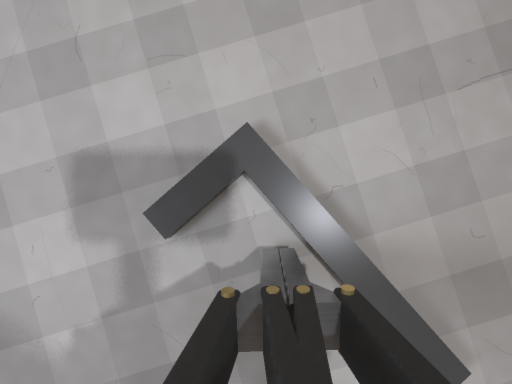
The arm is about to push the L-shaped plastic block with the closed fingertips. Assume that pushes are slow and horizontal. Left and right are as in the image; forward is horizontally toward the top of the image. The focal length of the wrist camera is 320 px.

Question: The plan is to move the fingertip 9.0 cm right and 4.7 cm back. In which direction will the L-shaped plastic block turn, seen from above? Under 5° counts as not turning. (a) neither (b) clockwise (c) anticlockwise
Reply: c

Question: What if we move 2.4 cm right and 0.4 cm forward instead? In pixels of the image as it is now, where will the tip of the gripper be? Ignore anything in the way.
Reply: (329, 257)
